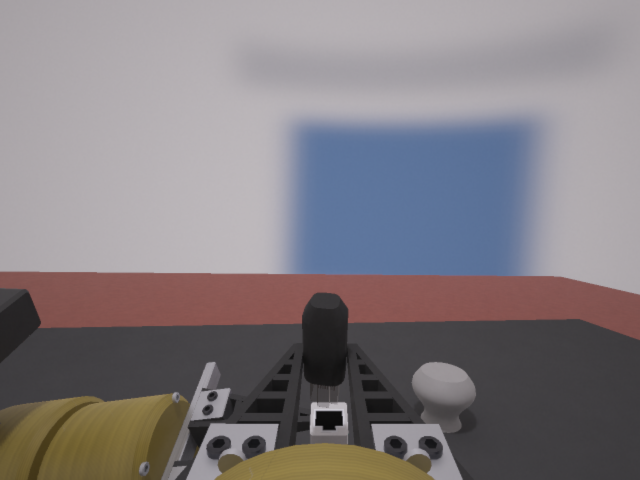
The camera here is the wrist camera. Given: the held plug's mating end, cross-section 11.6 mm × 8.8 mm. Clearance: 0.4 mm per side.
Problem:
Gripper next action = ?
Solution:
Roll the held plug 9 degrees anticlockwise, as seen from its tail end. Shift the held plug 1.8 mm to the right. Then slide it straight in.

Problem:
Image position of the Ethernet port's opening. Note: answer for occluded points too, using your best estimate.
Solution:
(329, 418)

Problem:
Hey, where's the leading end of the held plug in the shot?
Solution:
(325, 396)

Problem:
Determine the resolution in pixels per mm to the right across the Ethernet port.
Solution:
2.2

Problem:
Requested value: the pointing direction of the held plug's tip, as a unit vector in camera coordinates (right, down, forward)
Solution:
[-0.01, 0.89, 0.45]

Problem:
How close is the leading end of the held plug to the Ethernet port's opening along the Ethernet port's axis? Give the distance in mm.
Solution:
14.7 mm

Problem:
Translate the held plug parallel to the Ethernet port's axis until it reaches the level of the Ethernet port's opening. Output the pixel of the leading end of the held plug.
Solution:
(324, 418)
